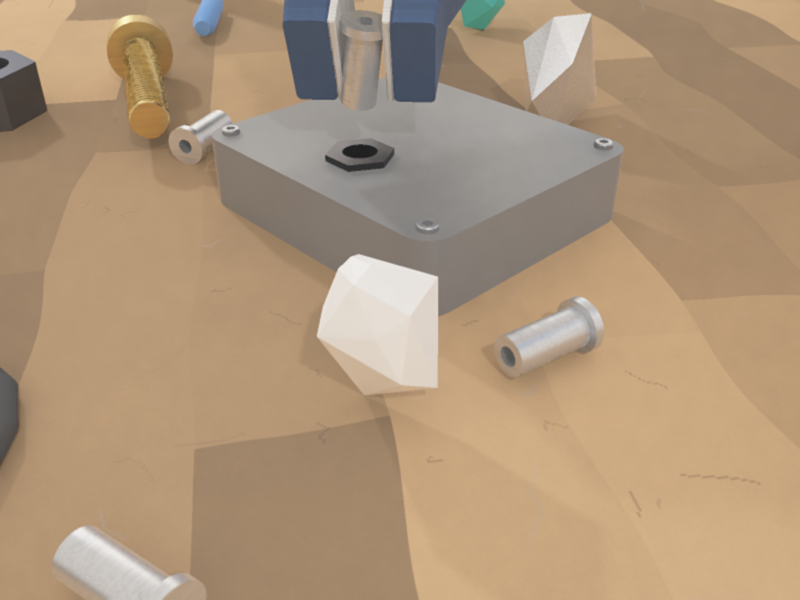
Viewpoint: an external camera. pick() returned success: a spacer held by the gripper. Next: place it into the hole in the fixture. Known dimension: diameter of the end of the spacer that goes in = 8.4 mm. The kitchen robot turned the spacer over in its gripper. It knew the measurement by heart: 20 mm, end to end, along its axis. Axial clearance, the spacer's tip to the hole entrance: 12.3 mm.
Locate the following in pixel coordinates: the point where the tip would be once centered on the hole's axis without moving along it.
(358, 102)
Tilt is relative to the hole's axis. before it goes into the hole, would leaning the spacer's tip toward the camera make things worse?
no
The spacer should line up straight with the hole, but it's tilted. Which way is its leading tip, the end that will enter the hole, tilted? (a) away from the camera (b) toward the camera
a
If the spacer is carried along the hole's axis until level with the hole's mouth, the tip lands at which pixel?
(359, 150)
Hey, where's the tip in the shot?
(358, 101)
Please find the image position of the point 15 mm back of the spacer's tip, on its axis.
(363, 40)
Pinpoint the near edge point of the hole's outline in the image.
(360, 158)
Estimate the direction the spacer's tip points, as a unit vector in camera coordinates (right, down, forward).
[-0.11, 0.74, 0.66]
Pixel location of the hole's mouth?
(359, 151)
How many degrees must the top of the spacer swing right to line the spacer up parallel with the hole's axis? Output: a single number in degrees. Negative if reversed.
-6
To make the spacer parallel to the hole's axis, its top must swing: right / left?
left
